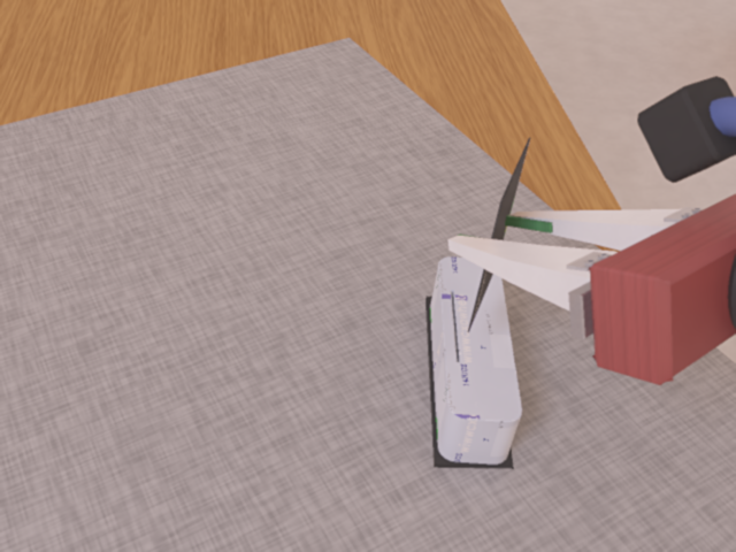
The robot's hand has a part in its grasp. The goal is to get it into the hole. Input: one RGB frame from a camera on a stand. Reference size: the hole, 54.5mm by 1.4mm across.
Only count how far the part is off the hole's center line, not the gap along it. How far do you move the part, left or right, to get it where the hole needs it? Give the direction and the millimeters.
10.9 mm left
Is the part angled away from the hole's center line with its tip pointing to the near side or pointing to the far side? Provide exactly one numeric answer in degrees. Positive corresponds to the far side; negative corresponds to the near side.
1.6
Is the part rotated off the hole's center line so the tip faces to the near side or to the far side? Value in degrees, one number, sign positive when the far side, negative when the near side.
1.6
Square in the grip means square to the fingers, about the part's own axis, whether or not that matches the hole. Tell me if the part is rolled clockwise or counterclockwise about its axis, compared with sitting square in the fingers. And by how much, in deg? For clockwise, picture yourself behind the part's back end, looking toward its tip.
Counterclockwise, 30.0 deg
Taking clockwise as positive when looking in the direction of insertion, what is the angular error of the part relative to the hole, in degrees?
20.4°
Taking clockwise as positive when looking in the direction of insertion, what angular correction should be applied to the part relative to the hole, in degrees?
-20.4°
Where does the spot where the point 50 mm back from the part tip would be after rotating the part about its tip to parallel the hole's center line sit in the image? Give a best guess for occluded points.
[500, 225]
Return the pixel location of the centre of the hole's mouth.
[455, 324]
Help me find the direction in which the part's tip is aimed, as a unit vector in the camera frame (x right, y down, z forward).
[-0.09, 0.72, 0.69]
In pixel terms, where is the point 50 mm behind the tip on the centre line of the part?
[501, 226]
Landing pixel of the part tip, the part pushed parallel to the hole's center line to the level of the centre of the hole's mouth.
[474, 329]
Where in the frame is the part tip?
[482, 298]
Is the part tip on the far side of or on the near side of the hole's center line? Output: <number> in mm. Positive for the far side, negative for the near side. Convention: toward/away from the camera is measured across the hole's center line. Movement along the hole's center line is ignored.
-0.1
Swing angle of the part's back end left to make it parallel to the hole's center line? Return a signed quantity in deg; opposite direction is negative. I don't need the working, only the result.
0.4
